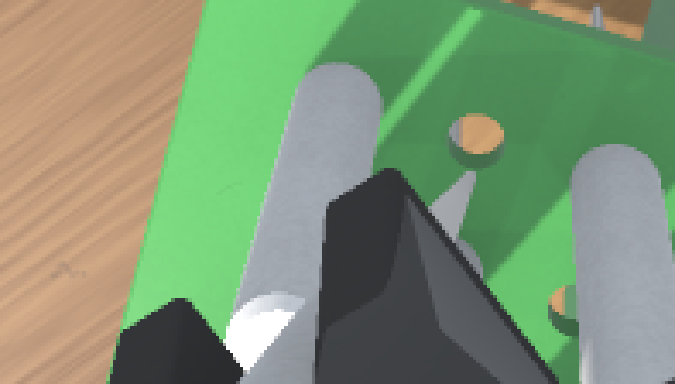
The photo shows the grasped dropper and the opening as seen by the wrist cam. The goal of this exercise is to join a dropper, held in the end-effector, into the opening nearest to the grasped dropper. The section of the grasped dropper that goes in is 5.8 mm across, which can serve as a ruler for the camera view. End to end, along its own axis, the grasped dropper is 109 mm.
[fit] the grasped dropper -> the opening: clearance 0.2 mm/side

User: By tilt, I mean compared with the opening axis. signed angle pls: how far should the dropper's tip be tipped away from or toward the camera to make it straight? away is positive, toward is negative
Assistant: -14.4°
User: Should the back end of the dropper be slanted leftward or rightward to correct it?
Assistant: It should be slanted rightward.
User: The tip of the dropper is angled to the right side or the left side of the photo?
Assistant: It is angled to the right side.
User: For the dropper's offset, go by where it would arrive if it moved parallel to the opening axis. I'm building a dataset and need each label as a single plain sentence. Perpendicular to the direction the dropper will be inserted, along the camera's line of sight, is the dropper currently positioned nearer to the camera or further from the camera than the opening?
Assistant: It is positioned nearer to the camera.
